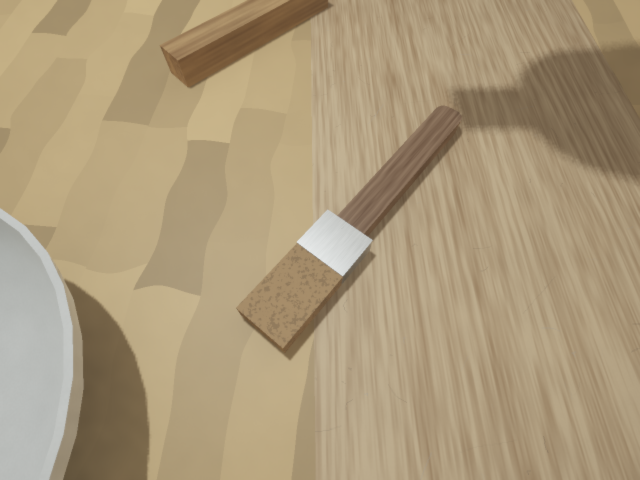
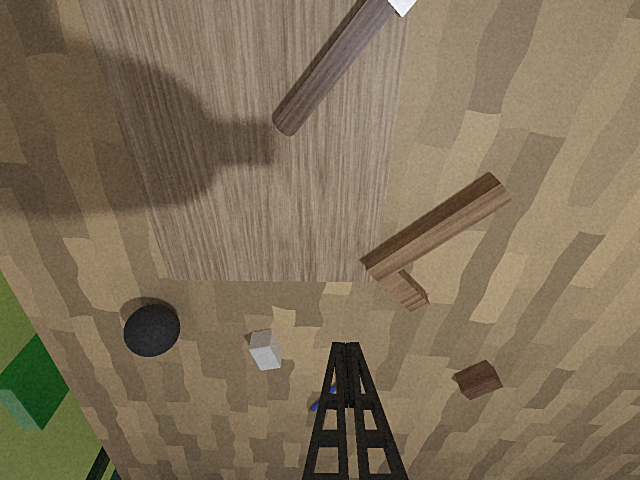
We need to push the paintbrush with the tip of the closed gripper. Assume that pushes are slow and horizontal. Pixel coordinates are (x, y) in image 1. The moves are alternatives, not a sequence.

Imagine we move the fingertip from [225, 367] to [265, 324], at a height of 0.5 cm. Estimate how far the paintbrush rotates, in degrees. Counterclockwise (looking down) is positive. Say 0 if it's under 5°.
0

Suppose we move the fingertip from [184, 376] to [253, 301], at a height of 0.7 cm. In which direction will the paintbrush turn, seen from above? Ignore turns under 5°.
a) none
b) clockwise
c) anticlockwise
a

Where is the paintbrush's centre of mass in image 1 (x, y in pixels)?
[359, 219]

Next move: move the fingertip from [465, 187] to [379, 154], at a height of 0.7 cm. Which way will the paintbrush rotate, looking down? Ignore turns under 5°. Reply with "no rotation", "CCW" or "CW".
CCW

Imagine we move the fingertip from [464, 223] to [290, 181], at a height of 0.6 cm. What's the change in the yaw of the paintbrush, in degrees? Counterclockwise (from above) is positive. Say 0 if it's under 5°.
42

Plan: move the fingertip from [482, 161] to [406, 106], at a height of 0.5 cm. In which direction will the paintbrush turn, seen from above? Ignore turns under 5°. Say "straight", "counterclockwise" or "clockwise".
counterclockwise
